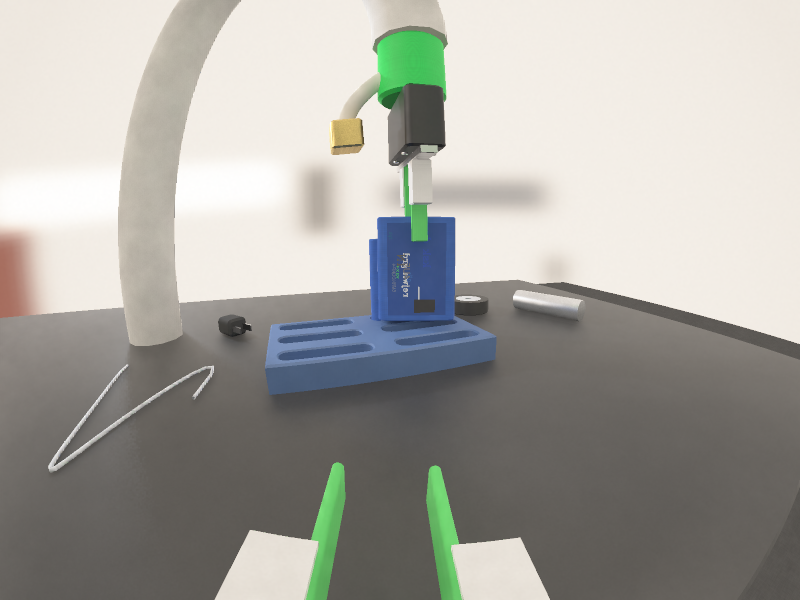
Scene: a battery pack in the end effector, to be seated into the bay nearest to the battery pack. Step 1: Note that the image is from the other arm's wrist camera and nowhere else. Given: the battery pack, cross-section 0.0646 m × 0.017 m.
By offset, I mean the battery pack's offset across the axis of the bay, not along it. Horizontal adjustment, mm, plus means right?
3 mm
